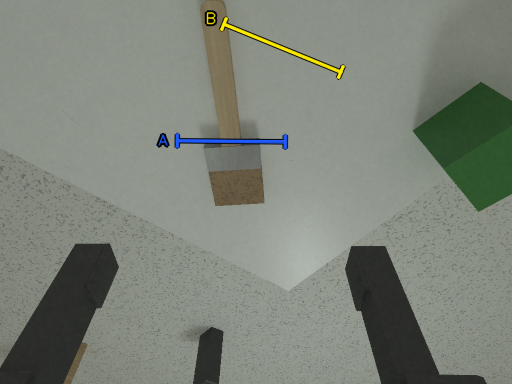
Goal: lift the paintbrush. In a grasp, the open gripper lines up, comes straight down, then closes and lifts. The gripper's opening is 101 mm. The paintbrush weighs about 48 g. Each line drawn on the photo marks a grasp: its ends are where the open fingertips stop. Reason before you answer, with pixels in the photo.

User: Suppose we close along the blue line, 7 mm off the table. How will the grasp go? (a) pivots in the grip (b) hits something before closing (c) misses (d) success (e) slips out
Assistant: Open fingertips: (177, 140) and (285, 141)
Way in: clear.
The fingers overlap it by 6 mm from their tips.
Width at the pads: 52 mm
Once gripped, the pads press on it head-on.
Weight: about 48 g
Center of mass: (231, 142), 3 mm horizontally from the middle of where it's gripped
The pads can hold that.
Answer: d
